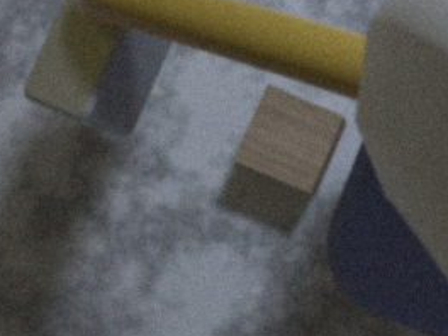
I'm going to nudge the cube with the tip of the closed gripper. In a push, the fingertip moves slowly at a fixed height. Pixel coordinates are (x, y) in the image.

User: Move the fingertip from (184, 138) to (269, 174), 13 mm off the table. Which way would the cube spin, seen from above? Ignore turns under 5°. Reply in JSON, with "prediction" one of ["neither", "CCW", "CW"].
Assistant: {"prediction": "CCW"}
